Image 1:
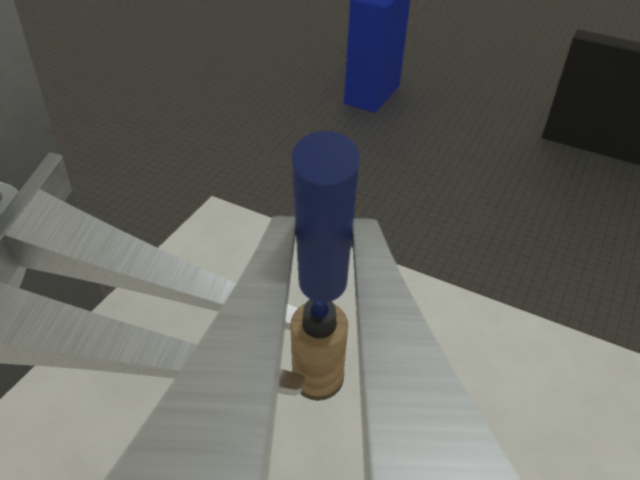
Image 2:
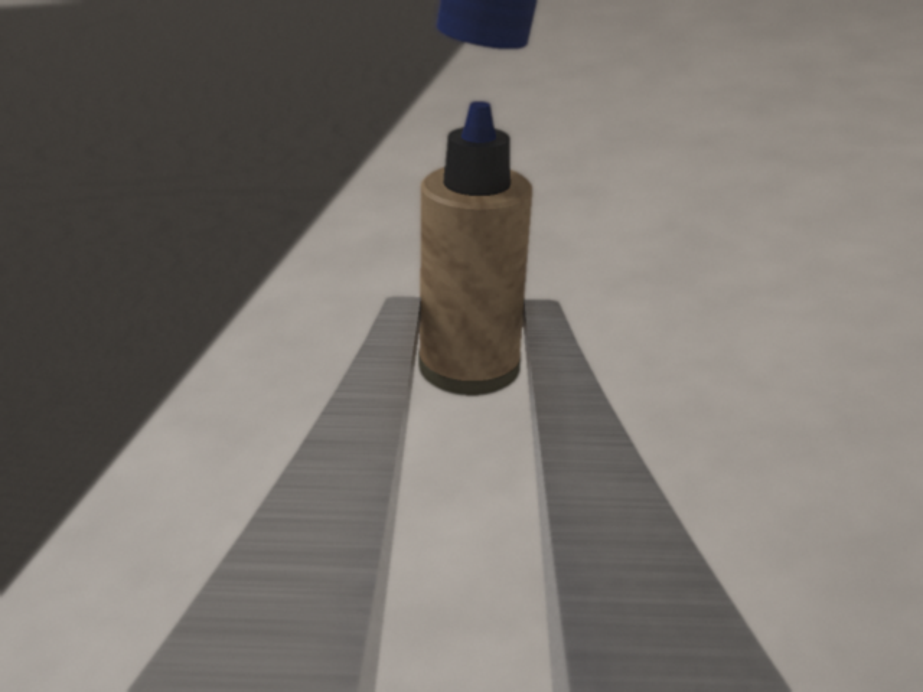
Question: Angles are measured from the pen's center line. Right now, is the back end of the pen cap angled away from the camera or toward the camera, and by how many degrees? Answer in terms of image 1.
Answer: Toward the camera, 9 degrees
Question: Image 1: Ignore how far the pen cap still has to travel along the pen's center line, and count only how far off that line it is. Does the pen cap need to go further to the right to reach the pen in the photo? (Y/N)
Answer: N
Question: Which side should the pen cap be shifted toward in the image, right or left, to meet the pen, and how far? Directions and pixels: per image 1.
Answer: Left, 0.7 mm
